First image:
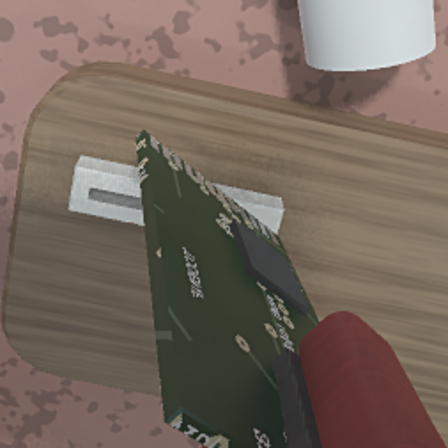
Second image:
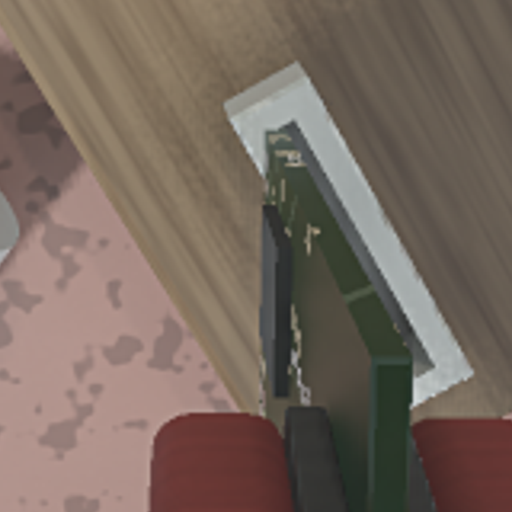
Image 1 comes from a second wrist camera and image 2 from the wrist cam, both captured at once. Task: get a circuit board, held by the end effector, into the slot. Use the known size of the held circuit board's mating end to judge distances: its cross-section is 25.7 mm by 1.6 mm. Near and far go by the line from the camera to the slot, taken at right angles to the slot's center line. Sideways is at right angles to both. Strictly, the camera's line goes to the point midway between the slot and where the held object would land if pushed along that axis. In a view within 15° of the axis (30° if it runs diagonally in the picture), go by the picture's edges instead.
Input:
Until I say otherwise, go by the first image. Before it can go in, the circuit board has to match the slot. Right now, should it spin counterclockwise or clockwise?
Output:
counterclockwise

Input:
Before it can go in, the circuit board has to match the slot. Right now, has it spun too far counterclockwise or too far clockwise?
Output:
clockwise

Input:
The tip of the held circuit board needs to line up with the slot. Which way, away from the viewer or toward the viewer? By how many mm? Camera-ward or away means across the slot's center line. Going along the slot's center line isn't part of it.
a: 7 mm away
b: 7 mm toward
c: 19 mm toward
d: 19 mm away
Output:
a

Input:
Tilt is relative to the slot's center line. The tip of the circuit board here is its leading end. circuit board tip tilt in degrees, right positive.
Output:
-9

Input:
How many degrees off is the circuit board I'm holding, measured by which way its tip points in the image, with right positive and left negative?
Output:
-9°

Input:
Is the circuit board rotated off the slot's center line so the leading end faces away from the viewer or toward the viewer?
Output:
toward

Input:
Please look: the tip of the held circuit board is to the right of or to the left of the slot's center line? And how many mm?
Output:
right, 5 mm

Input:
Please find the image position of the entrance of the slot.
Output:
[175, 211]

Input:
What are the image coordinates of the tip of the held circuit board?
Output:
[210, 188]

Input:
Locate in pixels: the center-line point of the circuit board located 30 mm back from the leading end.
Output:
[261, 345]

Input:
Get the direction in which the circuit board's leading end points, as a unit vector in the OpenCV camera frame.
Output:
[-0.13, -0.35, 0.93]

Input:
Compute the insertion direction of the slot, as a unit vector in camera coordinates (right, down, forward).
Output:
[0.03, -0.32, 0.95]

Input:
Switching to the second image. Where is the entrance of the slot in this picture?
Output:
[356, 252]

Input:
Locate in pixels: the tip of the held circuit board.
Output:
[271, 290]

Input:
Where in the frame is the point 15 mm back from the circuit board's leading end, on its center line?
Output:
[293, 369]

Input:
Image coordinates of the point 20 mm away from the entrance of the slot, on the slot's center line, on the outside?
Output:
[431, 387]

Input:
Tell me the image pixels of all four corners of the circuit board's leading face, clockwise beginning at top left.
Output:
[264, 128], [284, 128], [278, 450], [258, 450]

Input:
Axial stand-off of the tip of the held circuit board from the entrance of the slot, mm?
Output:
5 mm

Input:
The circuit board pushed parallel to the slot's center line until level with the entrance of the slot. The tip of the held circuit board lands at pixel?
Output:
[260, 259]

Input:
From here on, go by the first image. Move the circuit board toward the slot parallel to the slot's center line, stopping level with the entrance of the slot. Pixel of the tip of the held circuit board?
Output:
[210, 172]
